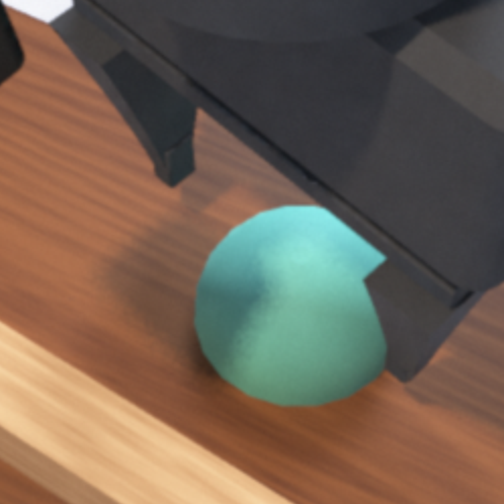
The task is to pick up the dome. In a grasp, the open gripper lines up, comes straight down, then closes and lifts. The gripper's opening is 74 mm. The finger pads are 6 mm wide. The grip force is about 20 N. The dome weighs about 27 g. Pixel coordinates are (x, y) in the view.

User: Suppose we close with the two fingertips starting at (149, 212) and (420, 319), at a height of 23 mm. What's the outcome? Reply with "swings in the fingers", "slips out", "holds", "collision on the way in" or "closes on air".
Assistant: slips out
